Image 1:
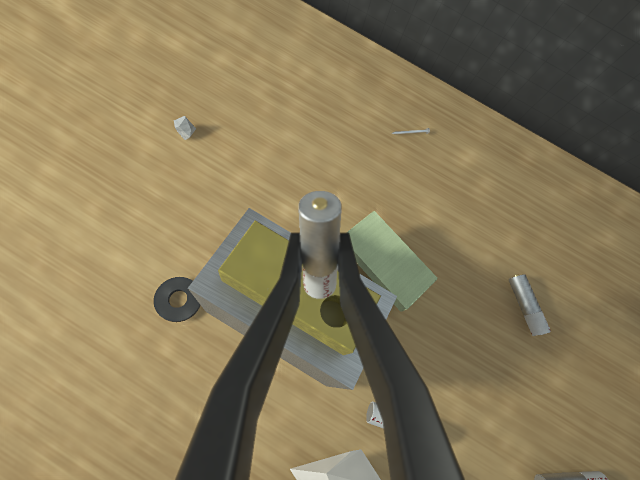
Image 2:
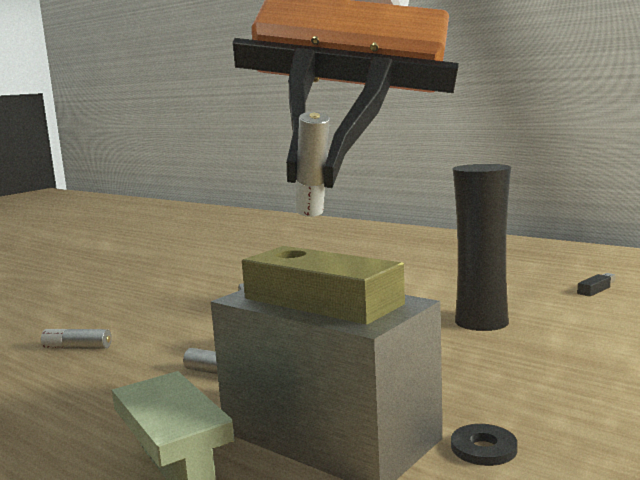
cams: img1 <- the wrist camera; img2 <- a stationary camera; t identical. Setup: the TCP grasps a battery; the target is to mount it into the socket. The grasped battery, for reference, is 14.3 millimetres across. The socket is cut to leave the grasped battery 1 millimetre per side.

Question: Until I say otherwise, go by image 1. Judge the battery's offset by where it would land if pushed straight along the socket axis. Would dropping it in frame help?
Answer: Yes
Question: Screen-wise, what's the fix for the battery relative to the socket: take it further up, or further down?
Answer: Take it further down on the screen.
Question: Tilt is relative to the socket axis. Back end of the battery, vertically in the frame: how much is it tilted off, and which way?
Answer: 17°, up
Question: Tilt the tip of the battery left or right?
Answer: Left
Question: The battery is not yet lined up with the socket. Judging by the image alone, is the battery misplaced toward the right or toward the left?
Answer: Toward the left
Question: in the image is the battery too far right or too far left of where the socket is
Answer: too far left
